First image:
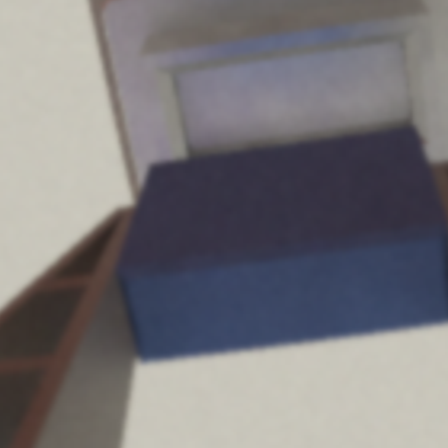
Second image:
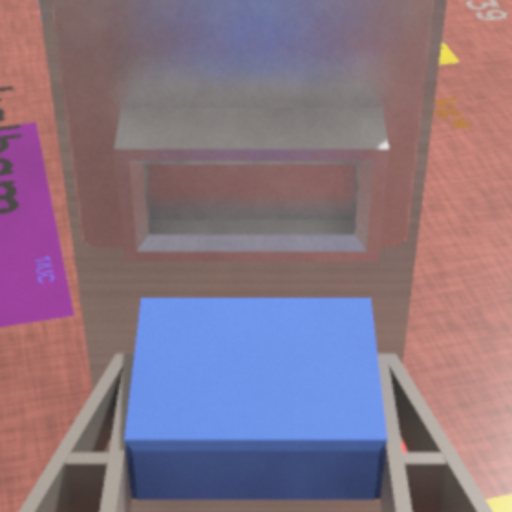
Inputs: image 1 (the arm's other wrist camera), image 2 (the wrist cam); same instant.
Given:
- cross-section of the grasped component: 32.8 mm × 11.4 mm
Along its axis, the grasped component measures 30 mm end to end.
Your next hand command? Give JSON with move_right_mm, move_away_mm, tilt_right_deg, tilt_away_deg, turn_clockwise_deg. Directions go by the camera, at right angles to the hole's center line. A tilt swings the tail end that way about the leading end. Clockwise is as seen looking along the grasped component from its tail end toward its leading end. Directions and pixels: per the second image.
{"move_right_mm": -0.7, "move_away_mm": 0.1, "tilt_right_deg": 0, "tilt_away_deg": 0, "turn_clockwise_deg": 0}

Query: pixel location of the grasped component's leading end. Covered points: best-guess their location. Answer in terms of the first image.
(289, 183)

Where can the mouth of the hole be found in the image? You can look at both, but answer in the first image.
(293, 105)

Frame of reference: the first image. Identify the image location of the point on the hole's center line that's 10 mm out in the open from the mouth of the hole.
(294, 128)

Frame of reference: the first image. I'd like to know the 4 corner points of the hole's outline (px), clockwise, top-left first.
(169, 79), (405, 44), (415, 132), (186, 165)

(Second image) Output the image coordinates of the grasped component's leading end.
(256, 323)

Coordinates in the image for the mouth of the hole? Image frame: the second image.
(251, 207)

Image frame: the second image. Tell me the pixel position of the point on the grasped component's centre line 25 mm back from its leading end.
(255, 448)

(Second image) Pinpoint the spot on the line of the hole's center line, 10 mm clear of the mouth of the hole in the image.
(251, 243)

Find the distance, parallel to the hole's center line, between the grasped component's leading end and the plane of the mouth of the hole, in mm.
30 mm

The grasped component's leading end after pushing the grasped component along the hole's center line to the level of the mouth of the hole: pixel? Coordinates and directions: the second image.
(256, 207)

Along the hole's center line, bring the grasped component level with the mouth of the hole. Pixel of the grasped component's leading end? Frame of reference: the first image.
(289, 107)

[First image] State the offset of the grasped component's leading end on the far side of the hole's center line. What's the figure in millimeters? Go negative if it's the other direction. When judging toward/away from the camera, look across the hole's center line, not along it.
0

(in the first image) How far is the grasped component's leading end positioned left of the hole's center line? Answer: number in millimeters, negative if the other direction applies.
1

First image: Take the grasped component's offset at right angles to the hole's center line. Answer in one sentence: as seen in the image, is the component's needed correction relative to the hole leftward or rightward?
Its needed correction is rightward.
